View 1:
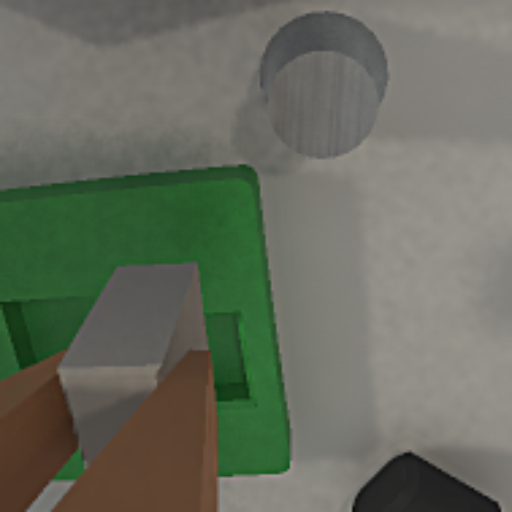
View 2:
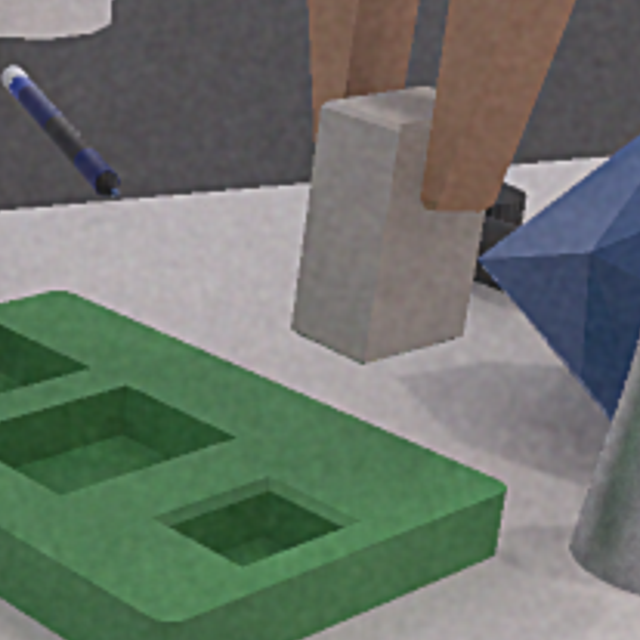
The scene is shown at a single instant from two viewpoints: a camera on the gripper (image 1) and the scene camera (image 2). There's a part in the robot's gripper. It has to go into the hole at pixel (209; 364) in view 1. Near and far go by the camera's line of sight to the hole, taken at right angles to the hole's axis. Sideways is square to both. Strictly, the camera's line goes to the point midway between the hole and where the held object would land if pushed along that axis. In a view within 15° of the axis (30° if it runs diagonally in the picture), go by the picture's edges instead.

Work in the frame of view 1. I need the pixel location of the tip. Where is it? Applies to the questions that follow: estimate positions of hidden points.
[165, 318]
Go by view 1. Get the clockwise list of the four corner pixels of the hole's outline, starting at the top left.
[168, 322], [235, 317], [249, 403], [186, 406]
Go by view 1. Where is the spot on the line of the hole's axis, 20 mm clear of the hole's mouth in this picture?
[197, 410]
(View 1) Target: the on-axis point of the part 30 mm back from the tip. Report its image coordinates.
[134, 404]
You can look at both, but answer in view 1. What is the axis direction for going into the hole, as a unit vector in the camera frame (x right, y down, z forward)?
[-0.11, -0.39, 0.91]
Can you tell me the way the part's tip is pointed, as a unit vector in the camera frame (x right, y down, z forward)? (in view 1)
[-0.13, -0.39, 0.91]
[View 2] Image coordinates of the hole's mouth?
[256, 519]
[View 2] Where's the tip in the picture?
[376, 337]
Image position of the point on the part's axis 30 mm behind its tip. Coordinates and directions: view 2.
[404, 160]
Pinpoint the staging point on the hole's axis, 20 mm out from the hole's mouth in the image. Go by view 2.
[269, 403]
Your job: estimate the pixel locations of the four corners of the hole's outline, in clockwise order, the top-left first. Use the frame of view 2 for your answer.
[165, 518], [270, 481], [347, 519], [241, 560]
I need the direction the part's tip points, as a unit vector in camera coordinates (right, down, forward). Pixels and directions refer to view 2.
[-0.05, 0.93, 0.37]
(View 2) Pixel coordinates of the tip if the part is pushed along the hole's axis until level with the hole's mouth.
[357, 478]
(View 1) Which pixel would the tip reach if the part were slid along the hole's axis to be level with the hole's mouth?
[188, 267]
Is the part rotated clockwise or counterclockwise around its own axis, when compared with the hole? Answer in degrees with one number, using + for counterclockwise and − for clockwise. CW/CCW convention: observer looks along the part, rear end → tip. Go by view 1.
-2
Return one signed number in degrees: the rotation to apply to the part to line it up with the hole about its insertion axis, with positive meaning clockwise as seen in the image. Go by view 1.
-2
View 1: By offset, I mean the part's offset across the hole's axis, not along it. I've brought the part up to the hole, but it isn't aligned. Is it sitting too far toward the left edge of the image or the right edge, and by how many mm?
The left edge, 12 mm
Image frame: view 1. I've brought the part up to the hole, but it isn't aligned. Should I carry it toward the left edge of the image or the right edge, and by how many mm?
The right edge, 12 mm
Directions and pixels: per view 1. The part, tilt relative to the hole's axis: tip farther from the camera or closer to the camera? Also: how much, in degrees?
farther, 1°
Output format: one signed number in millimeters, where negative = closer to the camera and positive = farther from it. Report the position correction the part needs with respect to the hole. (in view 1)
23
